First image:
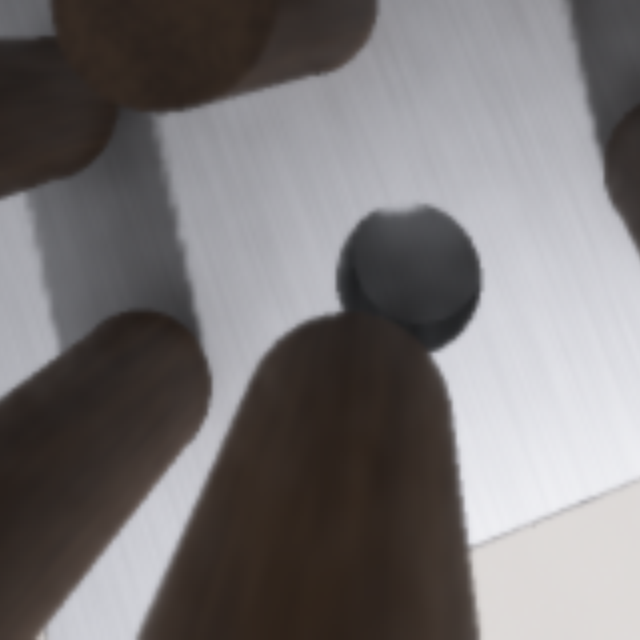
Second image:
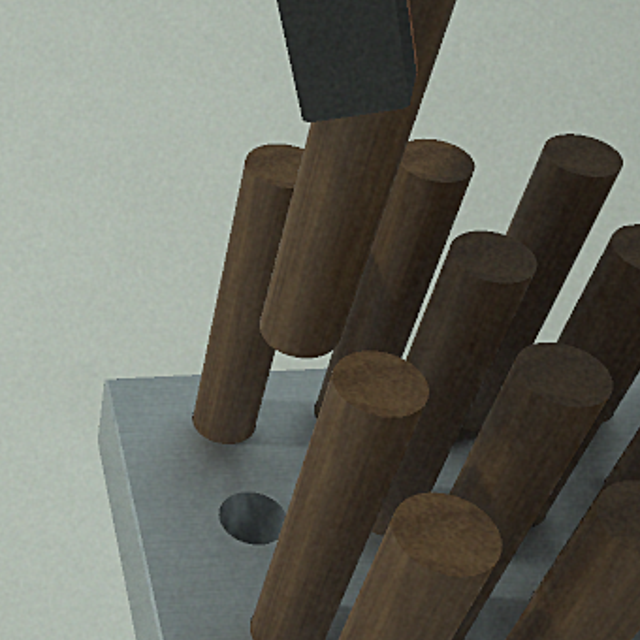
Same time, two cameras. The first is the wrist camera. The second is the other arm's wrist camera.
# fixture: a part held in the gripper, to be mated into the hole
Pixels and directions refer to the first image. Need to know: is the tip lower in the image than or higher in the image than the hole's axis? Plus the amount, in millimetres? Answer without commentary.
Lower, 1 mm
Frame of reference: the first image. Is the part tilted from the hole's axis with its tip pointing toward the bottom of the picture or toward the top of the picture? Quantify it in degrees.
0 deg
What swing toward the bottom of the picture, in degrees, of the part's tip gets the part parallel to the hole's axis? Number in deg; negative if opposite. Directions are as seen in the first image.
0
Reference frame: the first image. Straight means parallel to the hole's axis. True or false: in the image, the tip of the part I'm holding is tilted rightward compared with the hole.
False
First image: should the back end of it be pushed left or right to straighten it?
left
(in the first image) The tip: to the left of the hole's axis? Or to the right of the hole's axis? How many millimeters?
0 mm
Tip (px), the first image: [346, 425]
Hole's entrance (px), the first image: [408, 278]
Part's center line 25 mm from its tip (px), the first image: [322, 590]
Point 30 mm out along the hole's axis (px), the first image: [374, 358]
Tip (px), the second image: [300, 329]
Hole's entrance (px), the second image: [253, 517]
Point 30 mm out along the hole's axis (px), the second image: [290, 390]
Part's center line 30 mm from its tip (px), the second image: [353, 150]
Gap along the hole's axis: 41 mm
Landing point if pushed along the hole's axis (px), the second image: [247, 514]
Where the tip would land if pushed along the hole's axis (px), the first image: [402, 292]
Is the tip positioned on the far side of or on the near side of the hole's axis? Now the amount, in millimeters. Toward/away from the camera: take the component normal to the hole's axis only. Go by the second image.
0 mm
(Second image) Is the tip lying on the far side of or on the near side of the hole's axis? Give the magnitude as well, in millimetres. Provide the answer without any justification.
0 mm
